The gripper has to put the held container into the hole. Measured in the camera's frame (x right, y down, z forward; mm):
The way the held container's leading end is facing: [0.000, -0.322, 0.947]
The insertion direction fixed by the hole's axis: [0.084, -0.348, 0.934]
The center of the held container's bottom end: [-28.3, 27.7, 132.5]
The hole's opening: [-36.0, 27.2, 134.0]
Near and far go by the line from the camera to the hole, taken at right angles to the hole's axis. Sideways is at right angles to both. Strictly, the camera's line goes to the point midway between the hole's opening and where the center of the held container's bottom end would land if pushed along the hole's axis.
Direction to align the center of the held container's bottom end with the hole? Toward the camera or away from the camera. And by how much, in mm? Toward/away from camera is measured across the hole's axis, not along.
Away, 4.0 mm

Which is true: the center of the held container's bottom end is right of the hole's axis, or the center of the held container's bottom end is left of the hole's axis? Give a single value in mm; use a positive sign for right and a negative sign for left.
6.7

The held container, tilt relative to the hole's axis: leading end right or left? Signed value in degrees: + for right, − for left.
-3

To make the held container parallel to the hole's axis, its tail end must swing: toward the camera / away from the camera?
Away
